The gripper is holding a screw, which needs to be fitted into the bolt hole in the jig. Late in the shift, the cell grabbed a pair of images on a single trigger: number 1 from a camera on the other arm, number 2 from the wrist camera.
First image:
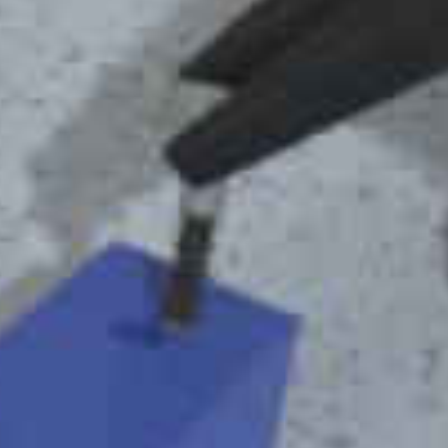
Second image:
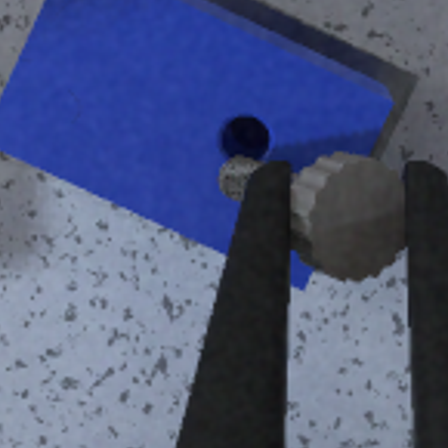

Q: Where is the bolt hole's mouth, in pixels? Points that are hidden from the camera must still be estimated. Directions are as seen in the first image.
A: (139, 328)
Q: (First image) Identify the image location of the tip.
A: (177, 328)
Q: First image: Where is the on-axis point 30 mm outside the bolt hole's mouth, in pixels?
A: (183, 16)
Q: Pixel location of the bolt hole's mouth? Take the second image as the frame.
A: (245, 139)
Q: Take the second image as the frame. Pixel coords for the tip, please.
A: (237, 177)
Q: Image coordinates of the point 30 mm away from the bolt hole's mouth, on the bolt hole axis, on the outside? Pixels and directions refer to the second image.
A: (218, 192)
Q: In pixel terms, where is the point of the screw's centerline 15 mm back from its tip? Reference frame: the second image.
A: (324, 208)
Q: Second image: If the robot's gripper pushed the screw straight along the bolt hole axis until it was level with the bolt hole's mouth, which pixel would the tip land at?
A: (237, 175)
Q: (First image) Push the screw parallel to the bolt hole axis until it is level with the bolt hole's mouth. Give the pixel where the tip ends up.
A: (176, 338)
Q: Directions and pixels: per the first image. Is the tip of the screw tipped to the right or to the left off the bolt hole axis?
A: Left
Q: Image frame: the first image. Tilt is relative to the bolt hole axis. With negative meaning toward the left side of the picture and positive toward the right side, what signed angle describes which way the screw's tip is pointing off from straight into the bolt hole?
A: -2°
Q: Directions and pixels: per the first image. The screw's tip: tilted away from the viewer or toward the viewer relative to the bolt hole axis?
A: Toward
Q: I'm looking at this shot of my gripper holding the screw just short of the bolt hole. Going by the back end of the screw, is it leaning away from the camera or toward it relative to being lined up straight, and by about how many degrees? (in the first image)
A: Away from the camera, 31°
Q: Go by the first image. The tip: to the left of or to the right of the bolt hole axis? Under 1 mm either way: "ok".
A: Right
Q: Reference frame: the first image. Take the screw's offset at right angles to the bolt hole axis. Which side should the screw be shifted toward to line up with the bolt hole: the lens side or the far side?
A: the far side
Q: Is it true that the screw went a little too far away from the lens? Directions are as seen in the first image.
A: No
